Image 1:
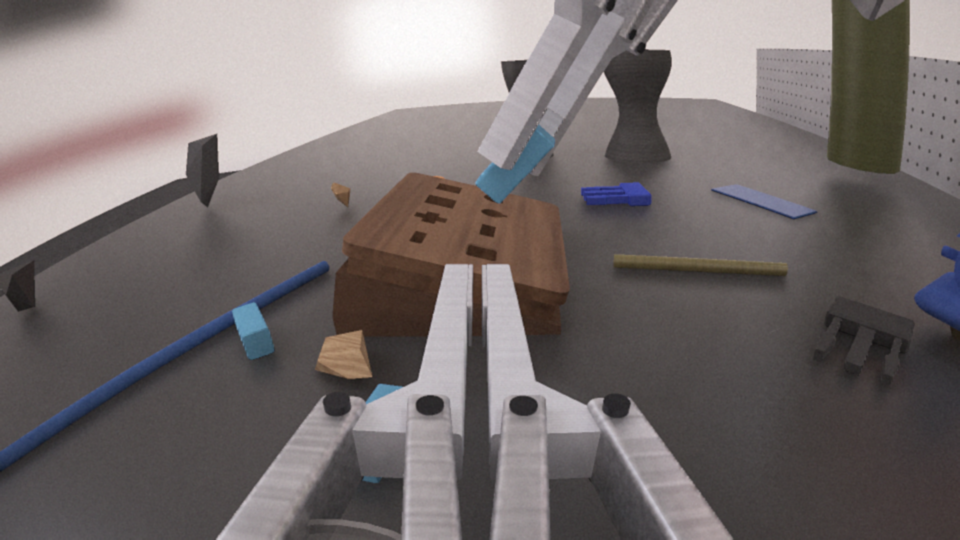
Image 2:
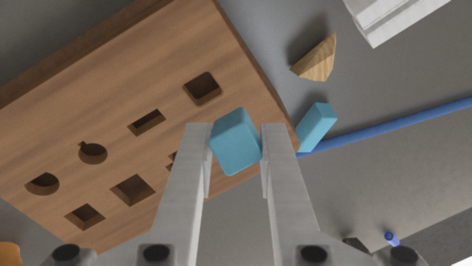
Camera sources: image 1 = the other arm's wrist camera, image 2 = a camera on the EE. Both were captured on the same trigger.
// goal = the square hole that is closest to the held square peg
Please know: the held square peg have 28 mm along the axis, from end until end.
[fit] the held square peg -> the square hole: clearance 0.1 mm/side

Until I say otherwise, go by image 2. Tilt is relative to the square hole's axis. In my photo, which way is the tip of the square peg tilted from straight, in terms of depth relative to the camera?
Away from the camera
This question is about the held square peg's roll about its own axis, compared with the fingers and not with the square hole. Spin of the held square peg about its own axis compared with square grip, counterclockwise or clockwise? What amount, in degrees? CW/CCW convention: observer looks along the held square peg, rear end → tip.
counterclockwise, 29°
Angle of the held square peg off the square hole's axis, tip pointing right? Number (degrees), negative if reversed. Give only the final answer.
4
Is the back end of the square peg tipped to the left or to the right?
left
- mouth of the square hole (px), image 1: [482, 251]
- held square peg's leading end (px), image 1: [489, 190]
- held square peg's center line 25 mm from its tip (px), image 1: [536, 138]
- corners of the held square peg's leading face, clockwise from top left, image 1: [480, 176], [502, 195], [498, 204], [475, 184]
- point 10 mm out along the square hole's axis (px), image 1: [487, 227]
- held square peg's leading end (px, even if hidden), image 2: [235, 128]
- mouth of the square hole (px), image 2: [202, 90]
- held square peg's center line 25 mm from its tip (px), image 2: [235, 147]
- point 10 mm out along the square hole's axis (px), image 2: [206, 105]
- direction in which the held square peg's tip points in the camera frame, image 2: [0.00, -0.20, 0.98]
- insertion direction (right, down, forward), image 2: [-0.18, -0.61, 0.77]
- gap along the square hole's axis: 2.64 cm
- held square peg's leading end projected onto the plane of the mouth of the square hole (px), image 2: [222, 84]
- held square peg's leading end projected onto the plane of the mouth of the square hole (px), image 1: [474, 257]
